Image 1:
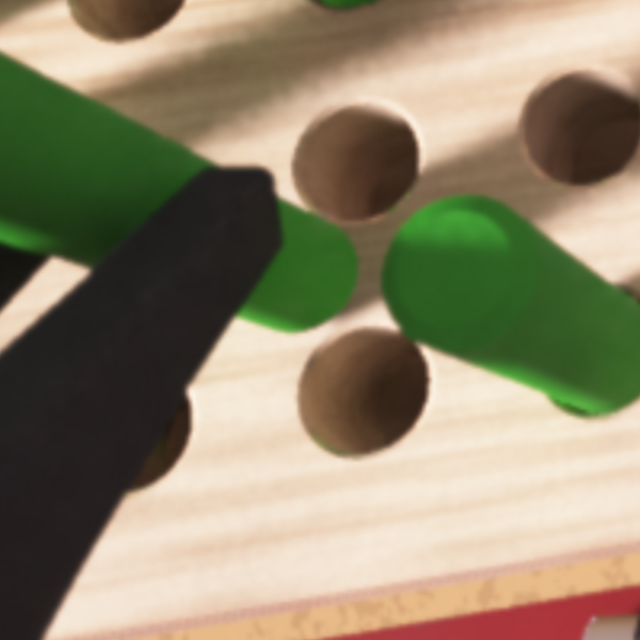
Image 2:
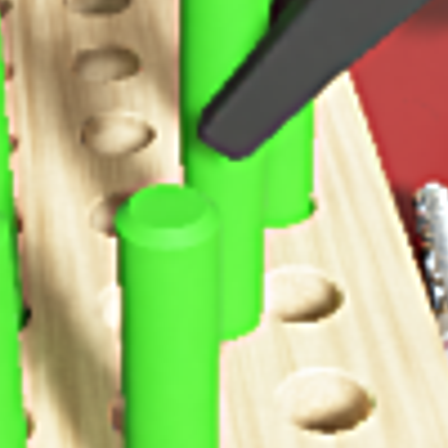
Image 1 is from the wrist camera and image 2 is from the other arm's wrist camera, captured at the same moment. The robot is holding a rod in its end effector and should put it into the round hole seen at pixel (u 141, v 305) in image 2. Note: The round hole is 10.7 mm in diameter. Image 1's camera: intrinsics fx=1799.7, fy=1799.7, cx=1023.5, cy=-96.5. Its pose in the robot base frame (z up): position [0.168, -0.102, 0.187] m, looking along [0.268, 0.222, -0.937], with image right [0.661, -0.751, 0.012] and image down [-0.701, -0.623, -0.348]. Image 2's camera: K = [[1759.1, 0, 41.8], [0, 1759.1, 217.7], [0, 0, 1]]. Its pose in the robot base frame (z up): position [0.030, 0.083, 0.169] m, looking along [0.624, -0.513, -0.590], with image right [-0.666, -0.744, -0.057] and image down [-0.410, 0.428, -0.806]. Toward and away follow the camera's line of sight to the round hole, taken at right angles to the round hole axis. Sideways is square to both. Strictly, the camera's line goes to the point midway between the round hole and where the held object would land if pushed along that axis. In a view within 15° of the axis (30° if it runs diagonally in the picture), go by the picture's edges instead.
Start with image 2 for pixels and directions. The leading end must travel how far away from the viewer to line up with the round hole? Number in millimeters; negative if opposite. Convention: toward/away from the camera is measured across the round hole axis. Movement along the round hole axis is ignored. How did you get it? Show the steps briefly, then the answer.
Image 2: leading end at [222, 322], round hole at [141, 305]
Image 1: leading end at [305, 277], round hole at [358, 160]
Let g be the gap along the axis, d the offset away from image 2's camera, and s the offset to the right in image 2
s ≈ 10.1 mm
In image 2 it looks -2.5 mm out along the axis: 0.78 g + 0.63 d - 0.02 s = -2.5
In image 1 it looks -2.3 mm out along the axis: 0.39 g - 0.76 d - 0.52 s = -2.3
Solving: g = 0.1 mm, d = -3.8 mm
=> 3.8
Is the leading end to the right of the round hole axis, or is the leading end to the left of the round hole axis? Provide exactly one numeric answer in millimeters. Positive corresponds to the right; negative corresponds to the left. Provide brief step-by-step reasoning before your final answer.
Leading end at [222, 322], round hole at [141, 305]
Gap along the axis ≈ 0.1 mm
Pushed straight in, it lands at [222, 323]
Its miss has a component of 80.7 px to the right
Scale that way ≈ 7.98 px/mm
Offset = 80.7 / 7.98 = 10.1 mm
=> 10.1
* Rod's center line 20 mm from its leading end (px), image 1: [210, 237]
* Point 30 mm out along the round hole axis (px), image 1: [220, 72]
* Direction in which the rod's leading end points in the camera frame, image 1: [-0.01, 0.35, 0.94]
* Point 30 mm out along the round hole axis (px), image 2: [135, 105]
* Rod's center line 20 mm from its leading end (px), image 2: [223, 192]
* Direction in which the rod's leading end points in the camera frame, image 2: [0.06, 0.81, 0.59]
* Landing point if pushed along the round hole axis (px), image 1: [306, 277]
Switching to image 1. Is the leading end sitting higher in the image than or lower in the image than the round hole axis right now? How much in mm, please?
10.7 mm lower
